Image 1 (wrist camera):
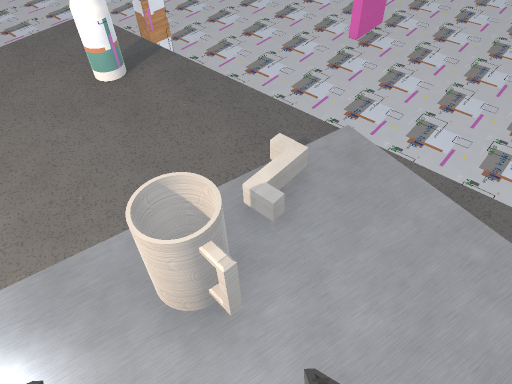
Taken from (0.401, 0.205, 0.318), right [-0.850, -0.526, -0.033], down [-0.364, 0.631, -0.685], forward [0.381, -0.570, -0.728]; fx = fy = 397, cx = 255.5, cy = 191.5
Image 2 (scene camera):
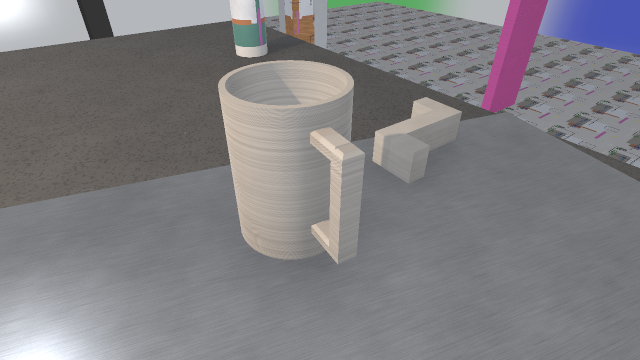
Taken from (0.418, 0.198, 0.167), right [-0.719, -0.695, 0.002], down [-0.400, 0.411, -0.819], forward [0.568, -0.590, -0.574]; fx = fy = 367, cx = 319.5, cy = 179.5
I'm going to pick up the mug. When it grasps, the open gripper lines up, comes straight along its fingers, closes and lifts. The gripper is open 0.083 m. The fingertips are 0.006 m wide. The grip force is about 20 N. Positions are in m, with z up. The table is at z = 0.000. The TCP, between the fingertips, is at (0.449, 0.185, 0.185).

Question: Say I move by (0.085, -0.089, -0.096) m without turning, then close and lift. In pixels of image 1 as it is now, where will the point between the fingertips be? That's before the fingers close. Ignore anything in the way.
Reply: (187, 249)

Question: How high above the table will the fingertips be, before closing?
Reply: 0.088 m

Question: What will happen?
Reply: It slips out as the fingers close.
